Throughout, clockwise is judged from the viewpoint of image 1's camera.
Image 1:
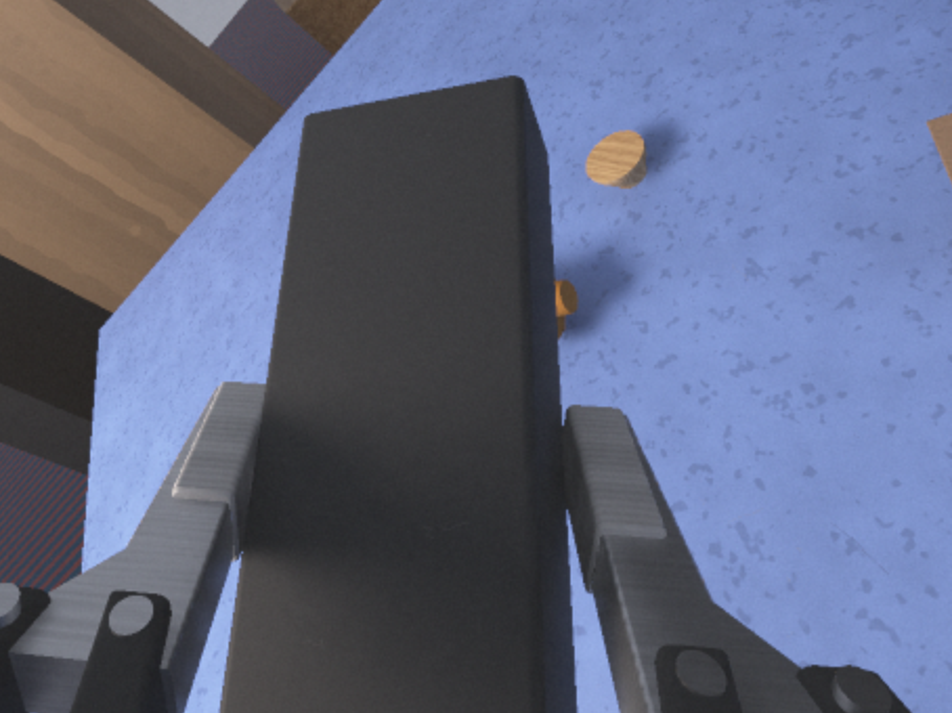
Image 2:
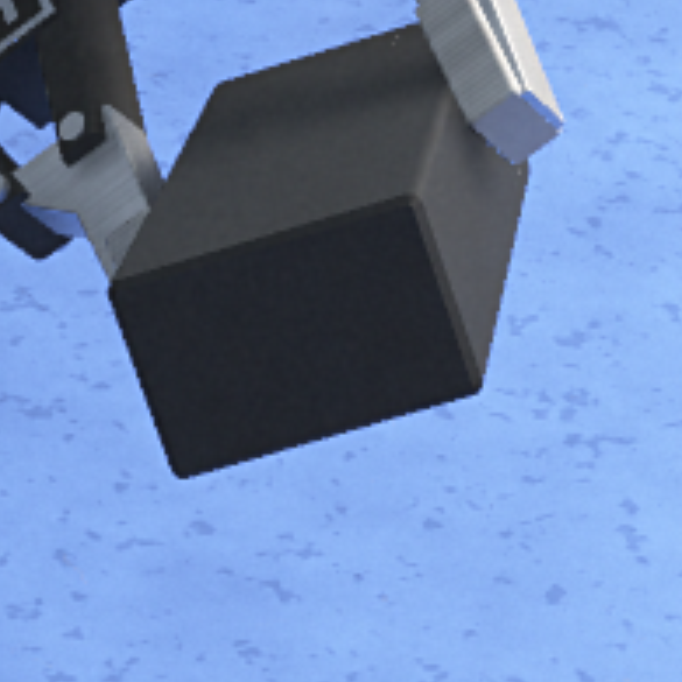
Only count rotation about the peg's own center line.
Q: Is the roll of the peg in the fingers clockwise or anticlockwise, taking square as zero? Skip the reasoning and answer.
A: anticlockwise
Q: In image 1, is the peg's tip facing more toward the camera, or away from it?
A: away
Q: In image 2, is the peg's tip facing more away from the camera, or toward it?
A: toward
